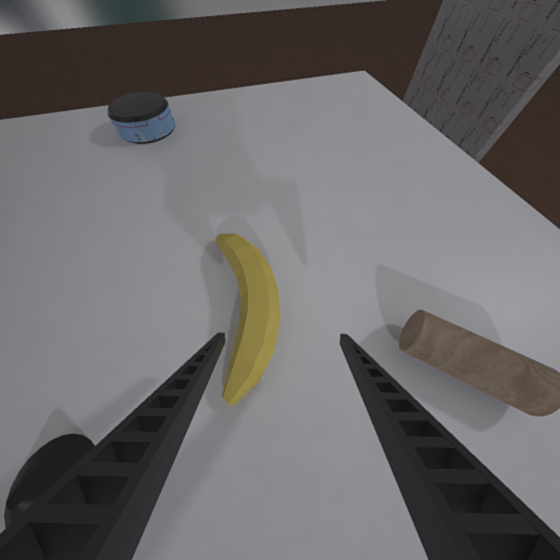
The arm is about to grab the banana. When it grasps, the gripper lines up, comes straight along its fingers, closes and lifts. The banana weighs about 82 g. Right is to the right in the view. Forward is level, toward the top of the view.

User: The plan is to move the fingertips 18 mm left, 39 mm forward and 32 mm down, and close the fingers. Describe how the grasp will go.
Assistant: It's held firmly, and lifts cleanly.
